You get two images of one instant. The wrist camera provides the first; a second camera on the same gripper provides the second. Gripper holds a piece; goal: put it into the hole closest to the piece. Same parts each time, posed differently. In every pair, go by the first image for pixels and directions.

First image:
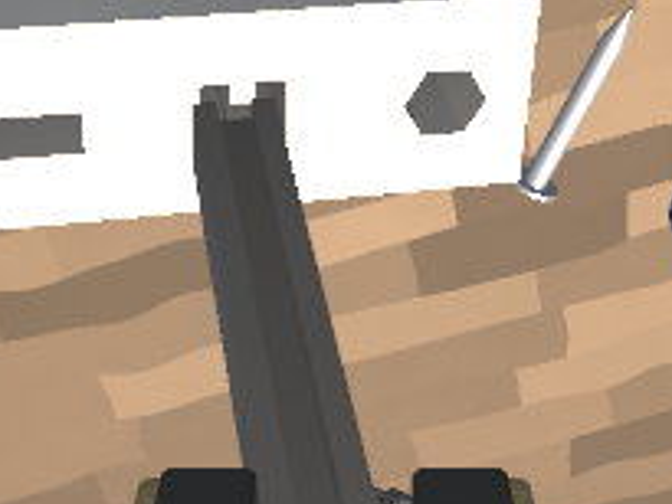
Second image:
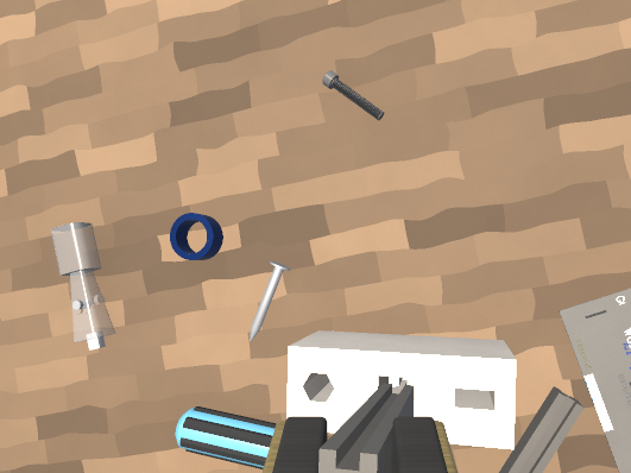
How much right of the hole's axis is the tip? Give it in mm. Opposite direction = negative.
-1.9
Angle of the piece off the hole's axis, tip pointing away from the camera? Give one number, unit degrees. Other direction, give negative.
-6
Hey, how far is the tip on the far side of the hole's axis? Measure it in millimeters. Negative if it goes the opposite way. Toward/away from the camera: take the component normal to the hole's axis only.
-1.6

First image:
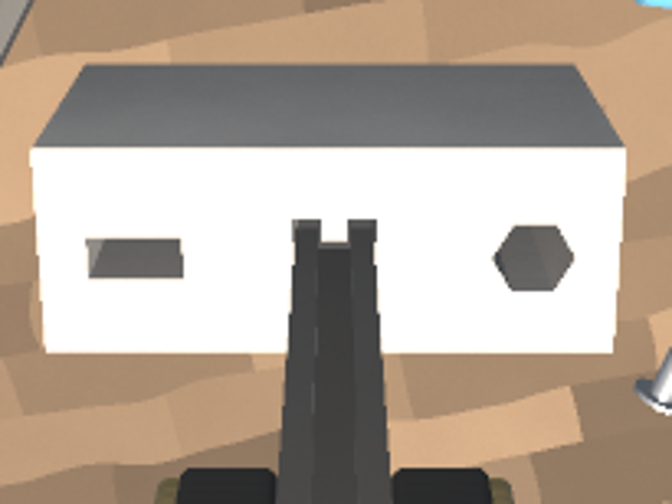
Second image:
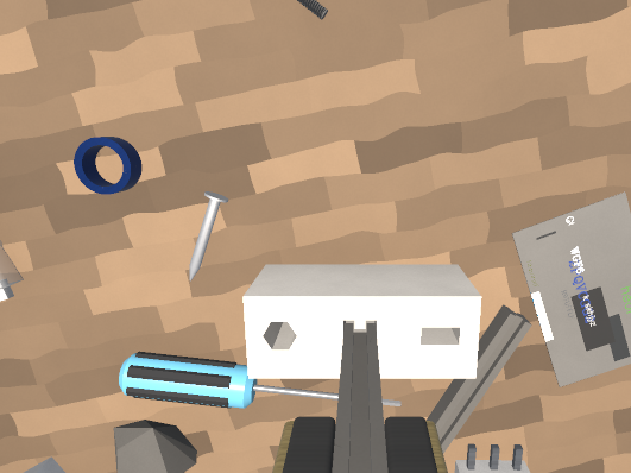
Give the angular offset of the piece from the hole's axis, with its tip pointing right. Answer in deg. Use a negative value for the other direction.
0
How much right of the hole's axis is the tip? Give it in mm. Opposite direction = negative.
0.0
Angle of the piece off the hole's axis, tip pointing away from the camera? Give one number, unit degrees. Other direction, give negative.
0
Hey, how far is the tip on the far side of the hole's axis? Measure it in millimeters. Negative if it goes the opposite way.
0.0
